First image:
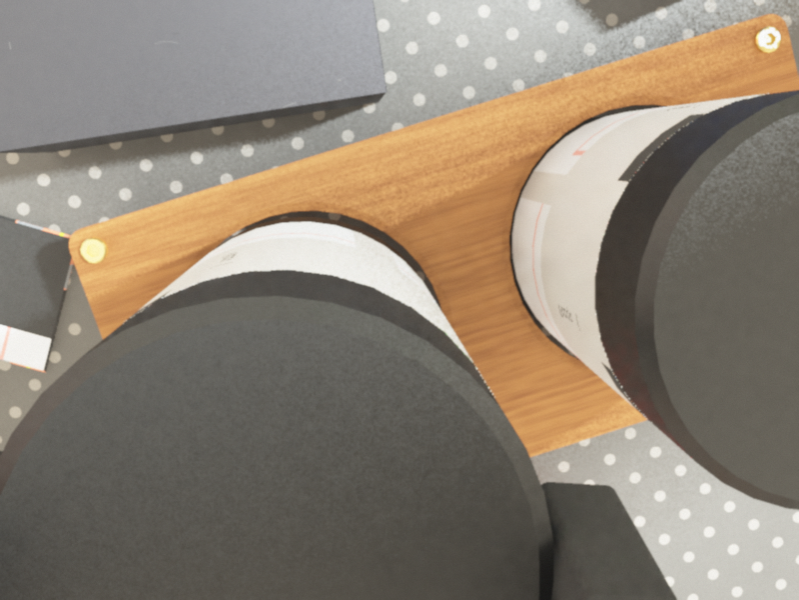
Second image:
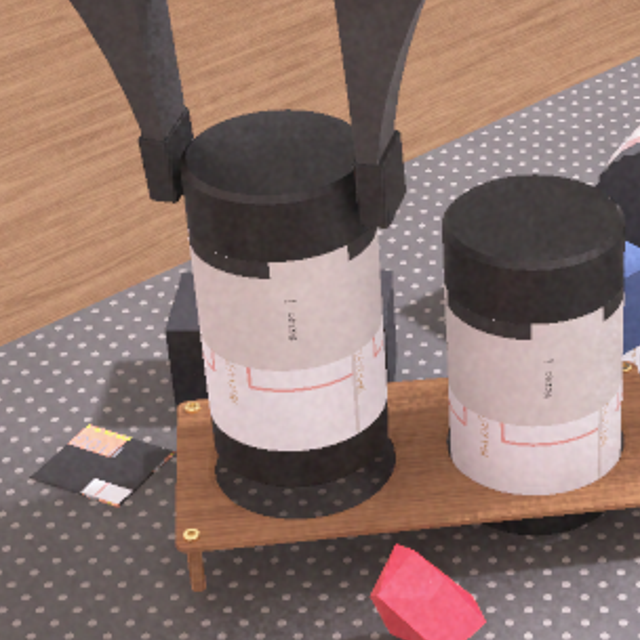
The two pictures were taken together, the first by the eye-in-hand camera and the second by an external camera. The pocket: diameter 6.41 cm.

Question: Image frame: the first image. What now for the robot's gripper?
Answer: It's lined up and straight, so guide it straight in.
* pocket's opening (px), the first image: (311, 347)
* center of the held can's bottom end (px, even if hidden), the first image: (306, 352)
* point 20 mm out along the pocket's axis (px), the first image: (308, 366)
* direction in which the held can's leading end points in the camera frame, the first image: [-0.07, -0.16, 0.98]
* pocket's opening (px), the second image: (305, 459)
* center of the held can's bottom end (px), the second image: (302, 436)
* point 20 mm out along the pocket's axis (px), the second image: (301, 414)
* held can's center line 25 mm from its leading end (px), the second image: (297, 378)
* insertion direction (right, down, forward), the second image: [0.01, 0.83, 0.55]
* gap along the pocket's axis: 9.5 mm
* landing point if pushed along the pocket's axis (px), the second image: (304, 457)
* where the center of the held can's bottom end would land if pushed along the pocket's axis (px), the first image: (308, 343)
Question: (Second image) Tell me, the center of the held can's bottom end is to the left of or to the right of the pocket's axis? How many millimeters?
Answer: 0.4 mm left
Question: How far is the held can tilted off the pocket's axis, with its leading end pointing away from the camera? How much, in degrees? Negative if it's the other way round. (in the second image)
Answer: 0
